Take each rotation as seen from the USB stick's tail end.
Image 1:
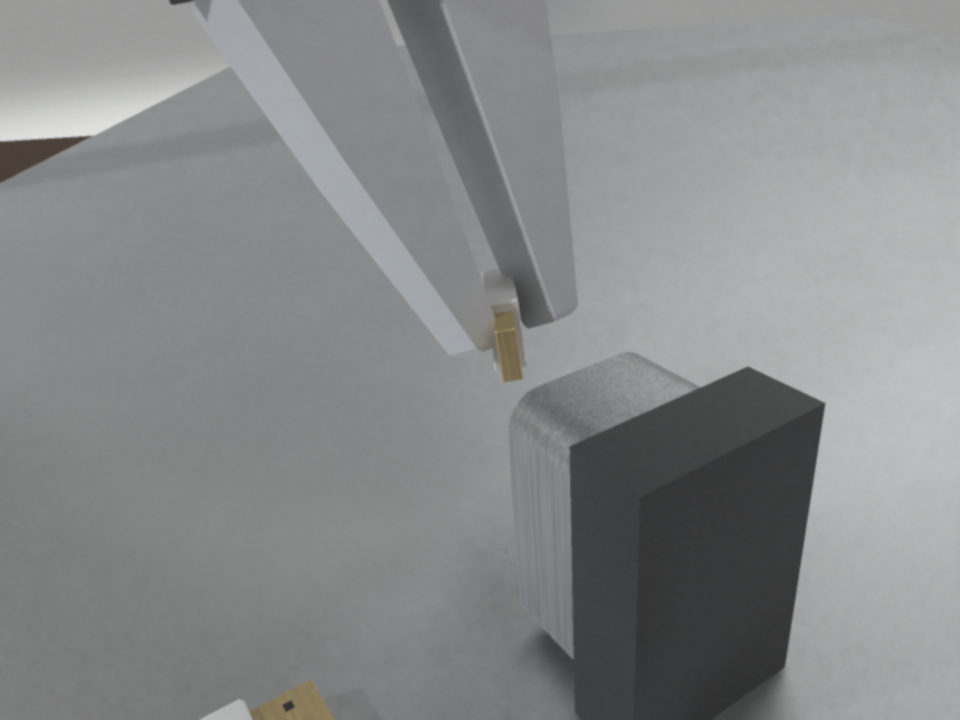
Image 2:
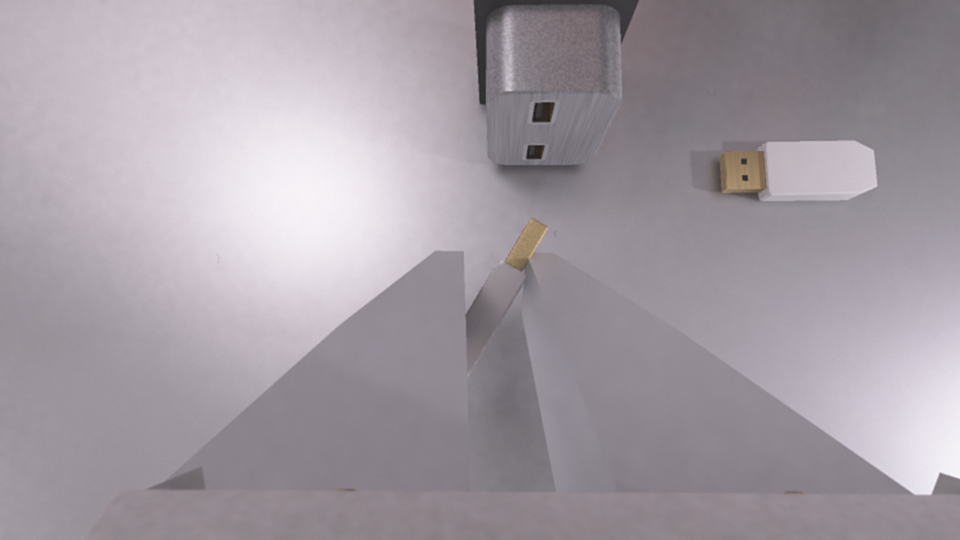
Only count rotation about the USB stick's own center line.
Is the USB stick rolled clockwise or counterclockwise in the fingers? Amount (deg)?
counterclockwise, 3°
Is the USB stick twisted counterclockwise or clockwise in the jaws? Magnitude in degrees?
counterclockwise, 3°
